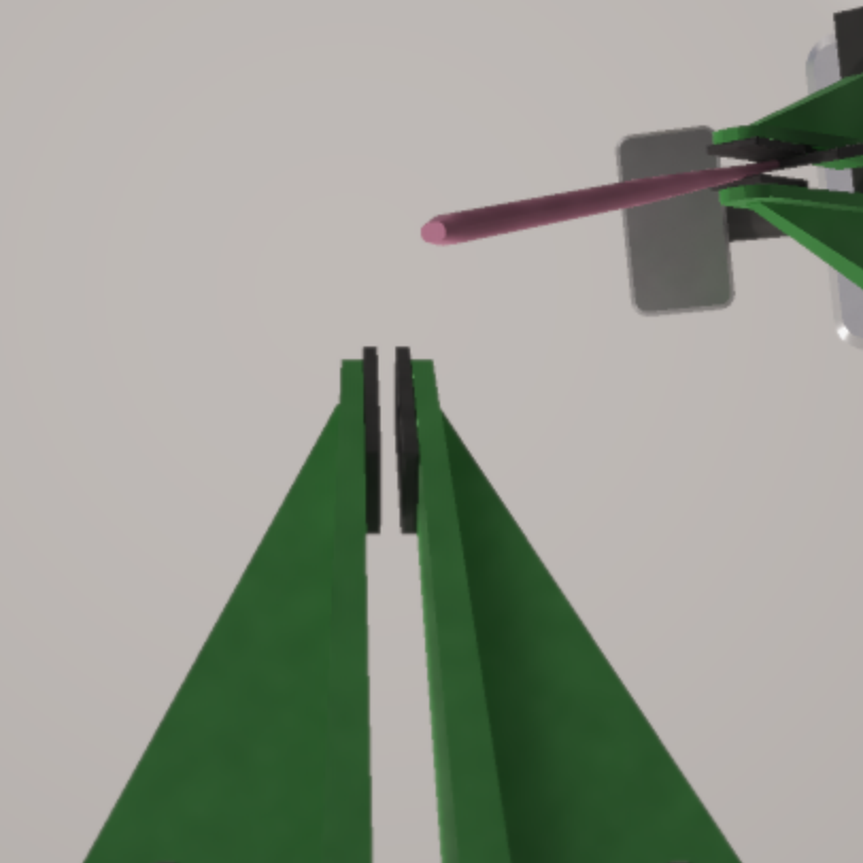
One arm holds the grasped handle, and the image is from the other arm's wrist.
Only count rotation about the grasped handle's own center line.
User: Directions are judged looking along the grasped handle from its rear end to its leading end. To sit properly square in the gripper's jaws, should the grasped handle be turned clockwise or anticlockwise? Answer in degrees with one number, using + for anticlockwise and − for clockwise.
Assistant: 0
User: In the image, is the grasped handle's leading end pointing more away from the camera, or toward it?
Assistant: toward
